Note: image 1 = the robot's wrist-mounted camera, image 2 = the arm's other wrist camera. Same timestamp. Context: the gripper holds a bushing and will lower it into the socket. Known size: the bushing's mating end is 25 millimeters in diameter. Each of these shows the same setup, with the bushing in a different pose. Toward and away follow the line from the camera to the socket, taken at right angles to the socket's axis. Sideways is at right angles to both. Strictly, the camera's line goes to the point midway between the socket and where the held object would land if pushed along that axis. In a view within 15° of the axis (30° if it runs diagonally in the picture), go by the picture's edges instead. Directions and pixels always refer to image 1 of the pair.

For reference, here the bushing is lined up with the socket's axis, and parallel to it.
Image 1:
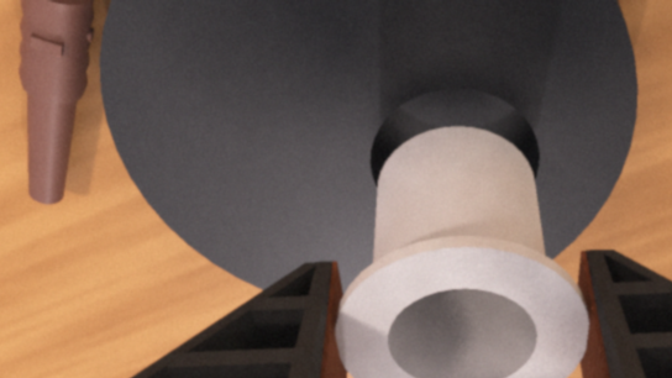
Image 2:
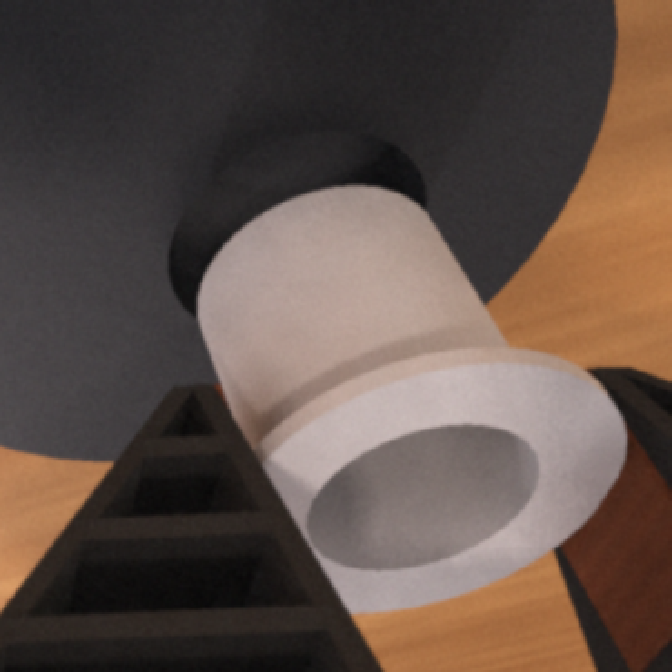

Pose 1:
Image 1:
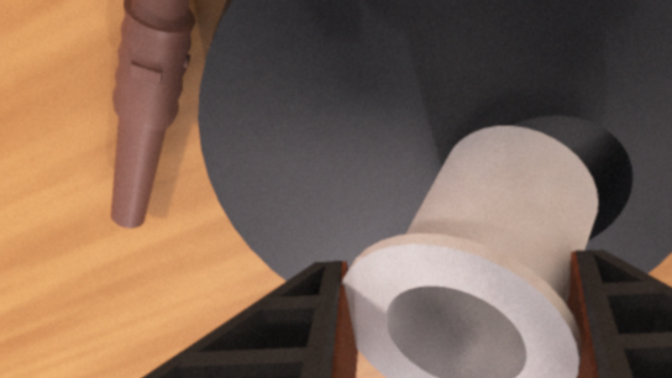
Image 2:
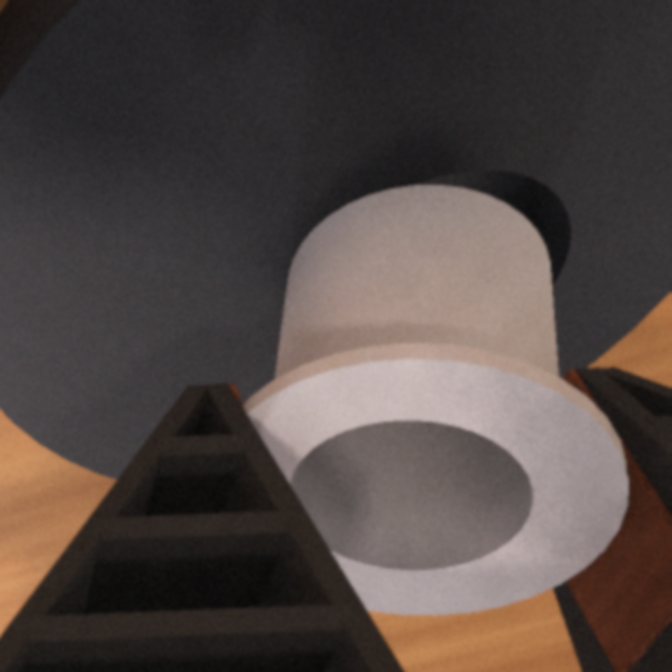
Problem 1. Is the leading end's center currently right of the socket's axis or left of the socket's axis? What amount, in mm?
left, 4.5 mm
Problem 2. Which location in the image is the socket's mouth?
(546, 189)

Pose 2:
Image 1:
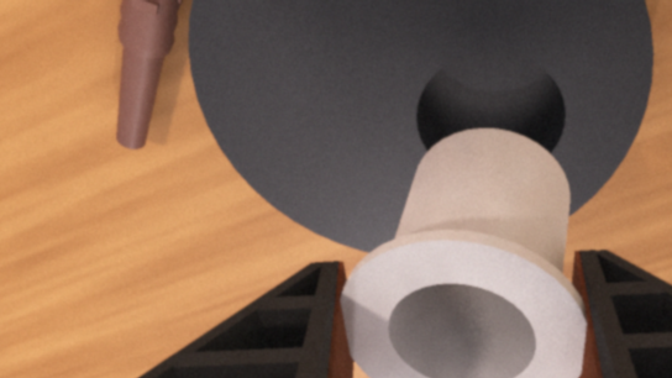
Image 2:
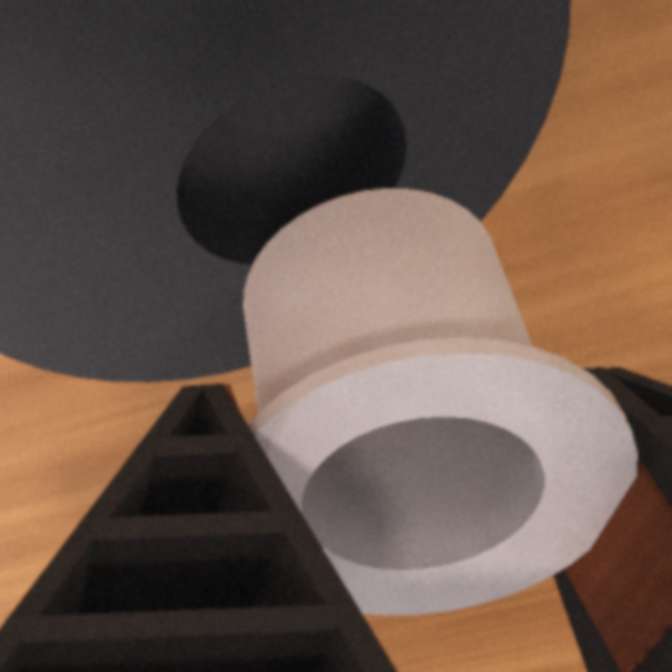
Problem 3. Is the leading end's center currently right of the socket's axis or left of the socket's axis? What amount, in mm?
left, 0.1 mm
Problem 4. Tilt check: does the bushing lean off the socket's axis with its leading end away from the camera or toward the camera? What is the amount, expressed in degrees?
away, 1 degree
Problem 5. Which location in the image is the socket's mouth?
(490, 120)

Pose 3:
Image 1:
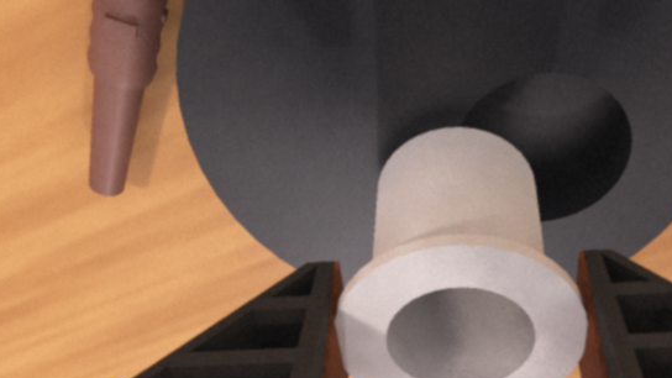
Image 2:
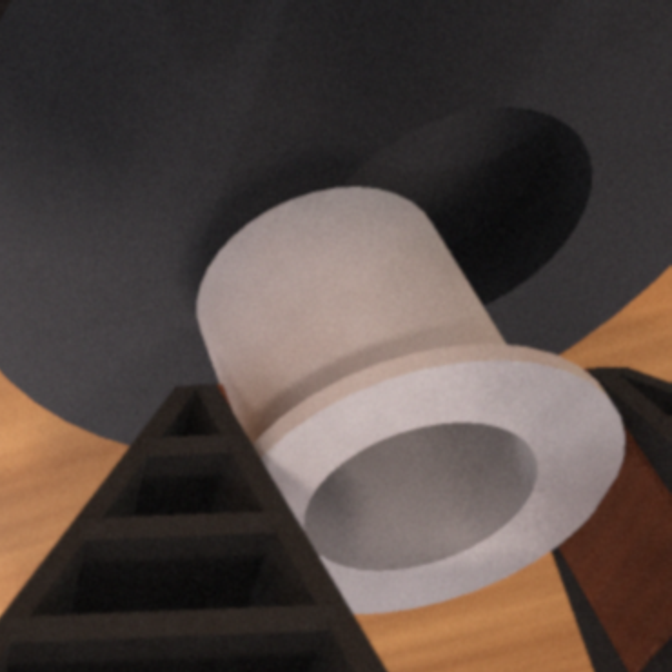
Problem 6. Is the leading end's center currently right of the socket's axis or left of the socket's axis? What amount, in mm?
left, 14.0 mm
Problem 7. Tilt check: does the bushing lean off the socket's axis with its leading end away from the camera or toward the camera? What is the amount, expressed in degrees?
away, 1 degree
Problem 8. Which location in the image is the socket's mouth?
(542, 153)

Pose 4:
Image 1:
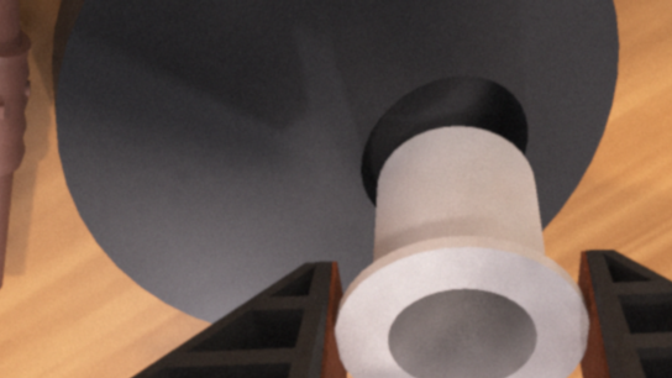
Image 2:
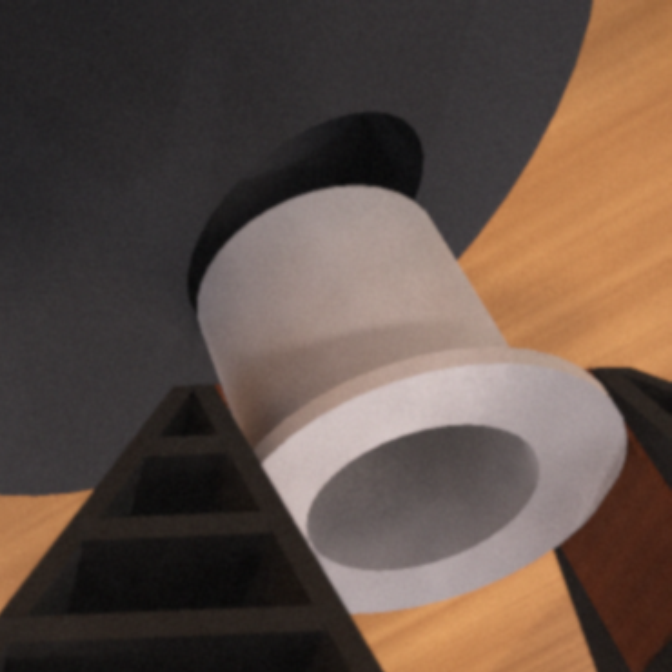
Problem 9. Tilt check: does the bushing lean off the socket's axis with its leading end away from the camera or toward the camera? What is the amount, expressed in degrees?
away, 9 degrees
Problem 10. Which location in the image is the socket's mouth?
(446, 156)

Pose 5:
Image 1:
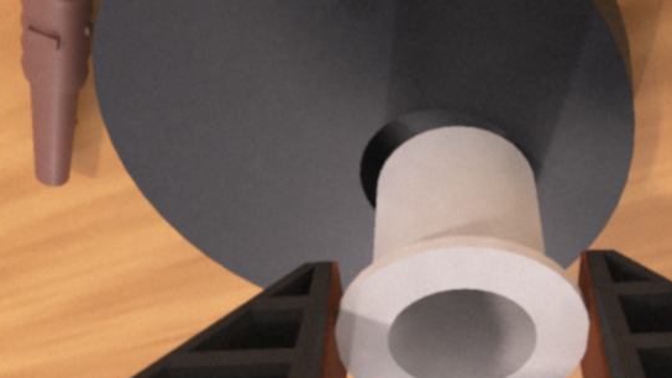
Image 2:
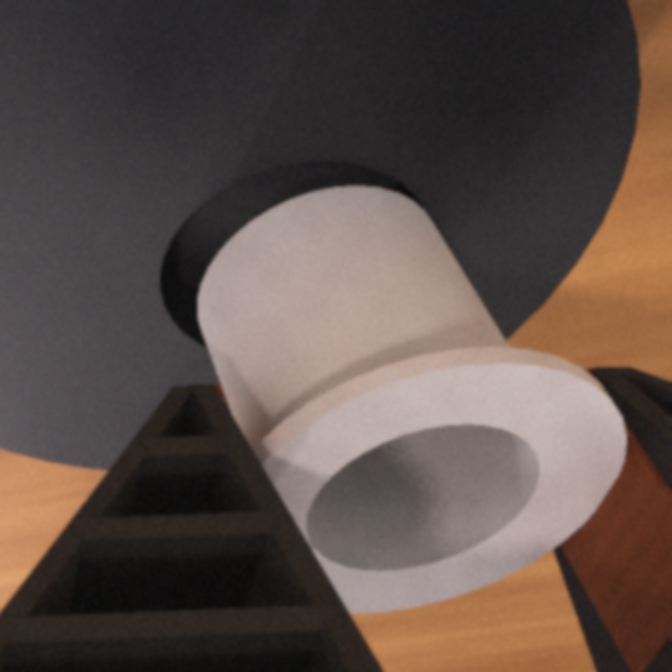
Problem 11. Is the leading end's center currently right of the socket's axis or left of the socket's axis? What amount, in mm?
right, 2.0 mm
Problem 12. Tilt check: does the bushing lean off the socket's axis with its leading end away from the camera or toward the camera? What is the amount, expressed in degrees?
away, 4 degrees
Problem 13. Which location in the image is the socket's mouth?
(445, 182)
